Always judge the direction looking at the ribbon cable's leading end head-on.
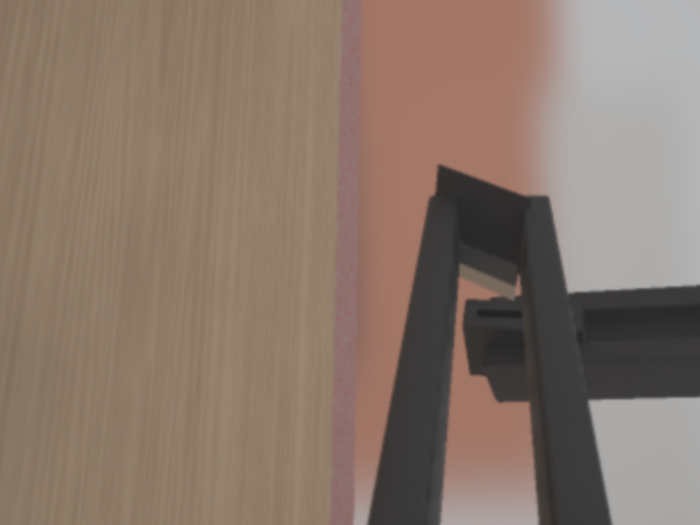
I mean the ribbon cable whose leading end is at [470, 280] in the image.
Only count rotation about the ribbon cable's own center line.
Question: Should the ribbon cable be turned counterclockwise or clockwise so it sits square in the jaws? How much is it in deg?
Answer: Clockwise, 28 degrees

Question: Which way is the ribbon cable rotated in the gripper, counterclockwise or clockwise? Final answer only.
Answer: Counterclockwise
